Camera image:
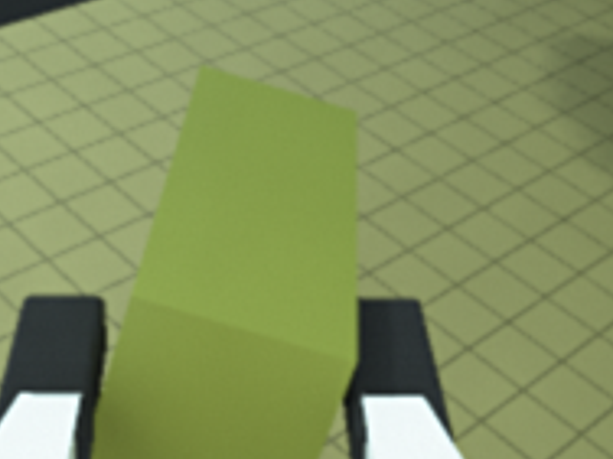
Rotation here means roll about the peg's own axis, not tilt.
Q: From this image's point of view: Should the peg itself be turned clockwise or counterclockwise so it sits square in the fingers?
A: counterclockwise
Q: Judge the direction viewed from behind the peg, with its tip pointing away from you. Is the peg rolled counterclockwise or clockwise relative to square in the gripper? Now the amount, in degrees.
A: clockwise, 15 degrees
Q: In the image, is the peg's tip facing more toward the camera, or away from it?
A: away
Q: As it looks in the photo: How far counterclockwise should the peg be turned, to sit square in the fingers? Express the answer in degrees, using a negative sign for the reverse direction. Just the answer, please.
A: 15
